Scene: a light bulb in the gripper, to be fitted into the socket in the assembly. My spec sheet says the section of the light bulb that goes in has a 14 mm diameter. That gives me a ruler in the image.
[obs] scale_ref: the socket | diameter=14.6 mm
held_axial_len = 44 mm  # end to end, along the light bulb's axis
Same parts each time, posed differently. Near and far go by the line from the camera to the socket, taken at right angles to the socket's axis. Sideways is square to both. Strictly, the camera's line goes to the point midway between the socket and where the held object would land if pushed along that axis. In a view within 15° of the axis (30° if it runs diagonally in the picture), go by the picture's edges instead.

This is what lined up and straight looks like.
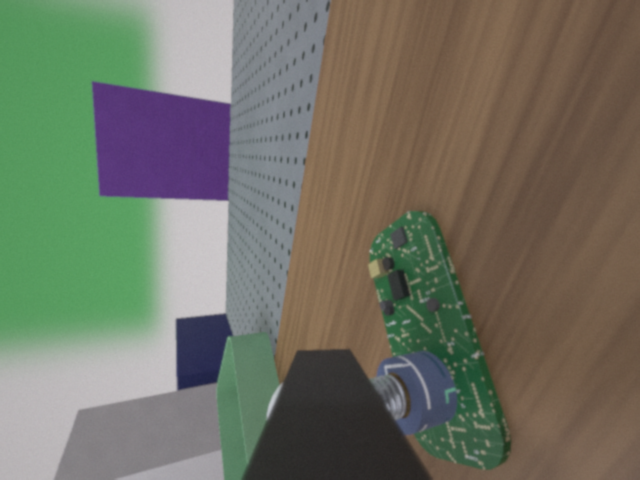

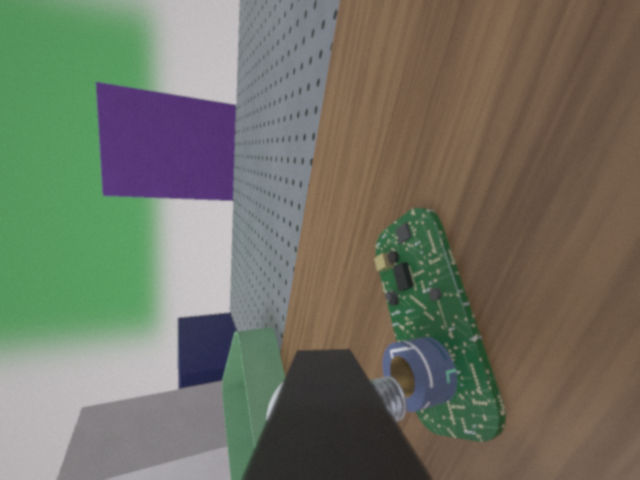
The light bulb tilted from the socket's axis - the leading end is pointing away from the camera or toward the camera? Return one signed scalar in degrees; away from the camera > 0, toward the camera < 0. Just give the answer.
0
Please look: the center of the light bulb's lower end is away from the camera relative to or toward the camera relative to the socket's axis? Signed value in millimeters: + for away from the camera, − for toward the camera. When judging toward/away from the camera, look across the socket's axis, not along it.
-5.1
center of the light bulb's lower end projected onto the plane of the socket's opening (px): x=415, y=391

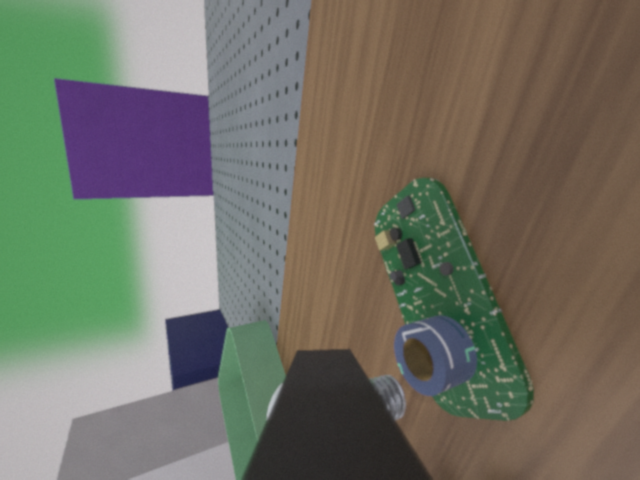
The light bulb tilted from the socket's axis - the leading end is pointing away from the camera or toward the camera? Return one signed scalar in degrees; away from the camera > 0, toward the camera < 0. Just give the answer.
0
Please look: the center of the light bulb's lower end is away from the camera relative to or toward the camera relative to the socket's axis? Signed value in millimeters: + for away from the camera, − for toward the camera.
+7.7
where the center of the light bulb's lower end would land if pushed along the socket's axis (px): x=414, y=387

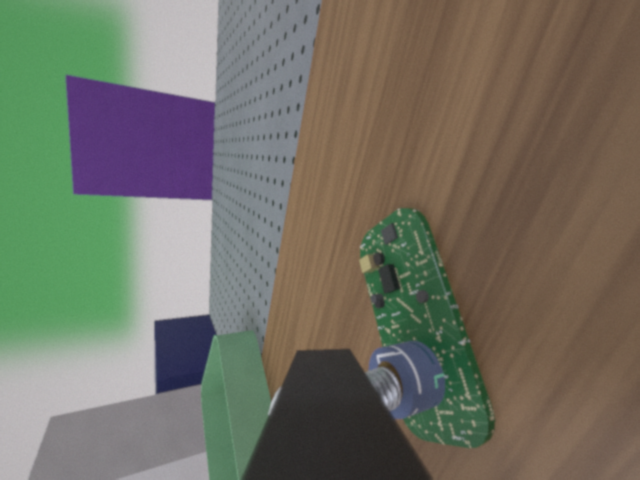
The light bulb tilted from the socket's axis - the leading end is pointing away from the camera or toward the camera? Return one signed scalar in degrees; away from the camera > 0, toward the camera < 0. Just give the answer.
+2
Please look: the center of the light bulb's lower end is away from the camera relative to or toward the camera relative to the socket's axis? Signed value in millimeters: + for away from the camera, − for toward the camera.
-2.3
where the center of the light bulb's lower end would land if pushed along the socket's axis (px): x=393, y=385

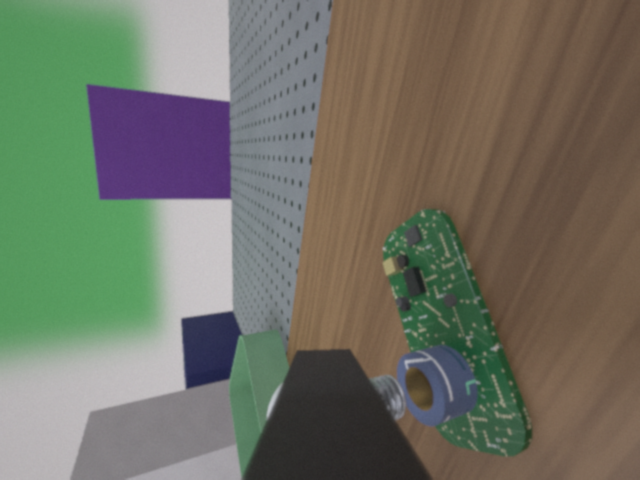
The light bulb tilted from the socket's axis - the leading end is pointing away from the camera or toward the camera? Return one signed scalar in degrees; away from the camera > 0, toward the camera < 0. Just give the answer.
+1
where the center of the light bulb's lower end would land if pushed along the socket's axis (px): x=418, y=387

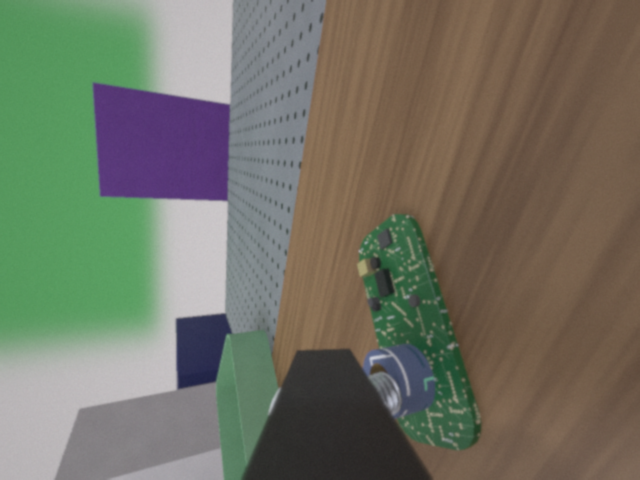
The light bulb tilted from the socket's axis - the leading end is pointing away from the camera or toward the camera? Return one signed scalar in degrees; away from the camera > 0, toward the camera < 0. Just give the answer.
+7
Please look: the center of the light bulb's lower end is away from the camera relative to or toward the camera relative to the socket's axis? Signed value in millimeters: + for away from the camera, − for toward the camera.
-6.0
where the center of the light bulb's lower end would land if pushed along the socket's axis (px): x=392, y=391

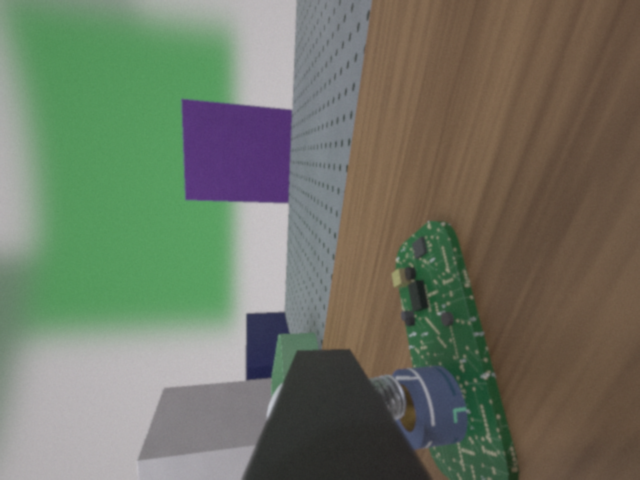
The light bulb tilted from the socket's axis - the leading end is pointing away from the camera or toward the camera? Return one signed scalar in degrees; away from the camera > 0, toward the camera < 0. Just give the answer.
+10
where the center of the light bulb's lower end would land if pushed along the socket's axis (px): x=403, y=394

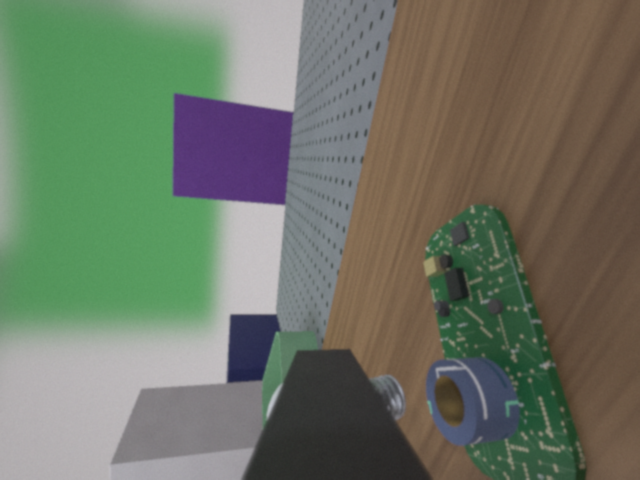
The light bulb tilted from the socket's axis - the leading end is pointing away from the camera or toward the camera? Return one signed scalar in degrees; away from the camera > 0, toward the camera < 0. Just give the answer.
+7
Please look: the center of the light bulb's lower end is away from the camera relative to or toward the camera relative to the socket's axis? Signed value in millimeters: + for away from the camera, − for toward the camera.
+12.1
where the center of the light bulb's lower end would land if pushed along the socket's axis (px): x=425, y=393
